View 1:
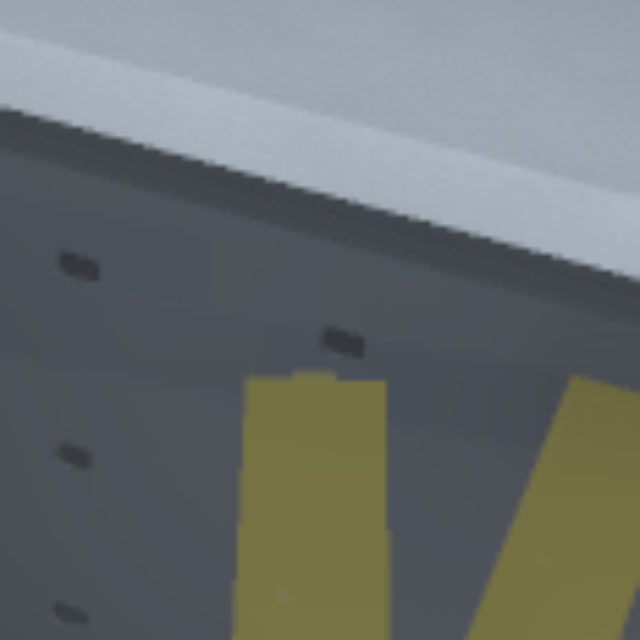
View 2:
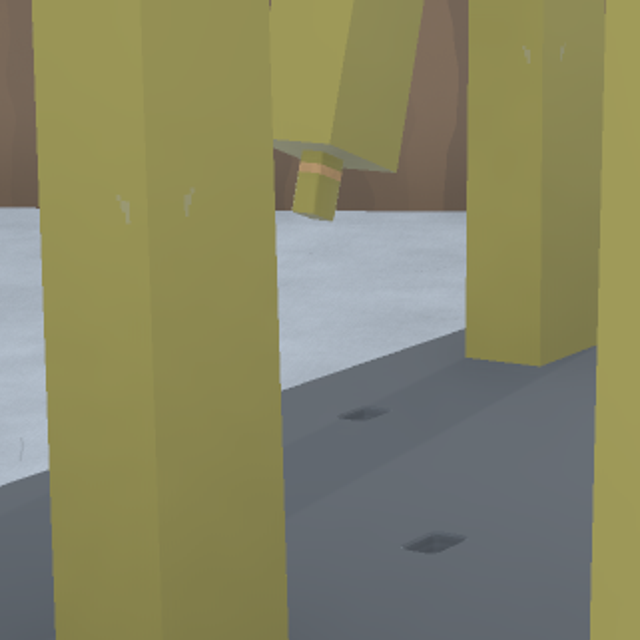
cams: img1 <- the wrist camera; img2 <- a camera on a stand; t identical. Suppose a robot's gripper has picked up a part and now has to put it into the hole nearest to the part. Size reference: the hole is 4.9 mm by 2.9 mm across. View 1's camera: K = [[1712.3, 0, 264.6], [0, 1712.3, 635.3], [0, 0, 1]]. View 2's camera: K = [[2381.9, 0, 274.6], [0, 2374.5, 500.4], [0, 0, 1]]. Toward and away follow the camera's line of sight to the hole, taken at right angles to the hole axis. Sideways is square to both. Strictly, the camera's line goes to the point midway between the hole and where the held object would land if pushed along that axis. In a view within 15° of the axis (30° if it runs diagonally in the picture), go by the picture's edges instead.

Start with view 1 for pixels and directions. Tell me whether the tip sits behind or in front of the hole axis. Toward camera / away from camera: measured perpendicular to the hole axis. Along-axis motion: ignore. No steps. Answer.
In front

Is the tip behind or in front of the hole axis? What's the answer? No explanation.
In front

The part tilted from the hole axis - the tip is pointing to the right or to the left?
Left

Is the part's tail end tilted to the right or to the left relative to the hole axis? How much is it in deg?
Right, 17 deg
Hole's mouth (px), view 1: (341, 343)
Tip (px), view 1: (314, 381)
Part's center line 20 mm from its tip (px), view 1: (312, 512)
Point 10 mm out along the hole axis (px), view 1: (311, 392)
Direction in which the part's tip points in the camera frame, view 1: [0.03, -0.69, 0.72]
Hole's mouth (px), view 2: (364, 413)
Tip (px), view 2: (312, 216)
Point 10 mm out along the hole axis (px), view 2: (362, 304)
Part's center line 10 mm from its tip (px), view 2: (331, 107)
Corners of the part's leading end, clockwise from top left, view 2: (290, 211), (312, 213), (335, 222), (313, 219)
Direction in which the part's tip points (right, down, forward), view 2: [-0.17, 0.99, 0.01]
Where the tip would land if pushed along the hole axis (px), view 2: (315, 400)
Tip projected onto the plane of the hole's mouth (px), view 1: (367, 295)
